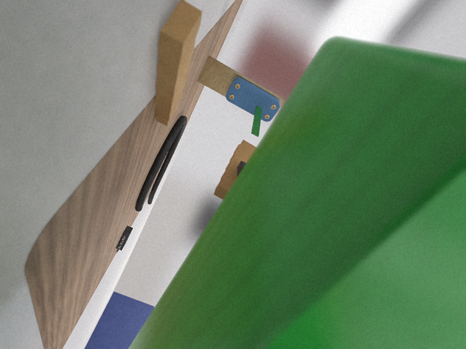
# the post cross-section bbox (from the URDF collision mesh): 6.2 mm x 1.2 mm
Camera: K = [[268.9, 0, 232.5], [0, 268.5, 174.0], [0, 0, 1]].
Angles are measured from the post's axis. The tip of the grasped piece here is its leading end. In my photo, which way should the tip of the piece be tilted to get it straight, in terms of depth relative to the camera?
Toward the camera
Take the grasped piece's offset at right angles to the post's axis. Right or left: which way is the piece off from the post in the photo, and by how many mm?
Left, 3.5 mm
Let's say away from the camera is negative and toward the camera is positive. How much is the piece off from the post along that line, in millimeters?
+2.4 mm
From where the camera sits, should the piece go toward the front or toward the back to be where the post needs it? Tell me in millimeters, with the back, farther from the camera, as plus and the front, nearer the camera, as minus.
+2.4 mm
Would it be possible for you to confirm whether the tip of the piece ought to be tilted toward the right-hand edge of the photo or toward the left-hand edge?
It ought to be tilted toward the left-hand edge.
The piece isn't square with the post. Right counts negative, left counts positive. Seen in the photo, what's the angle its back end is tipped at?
5°
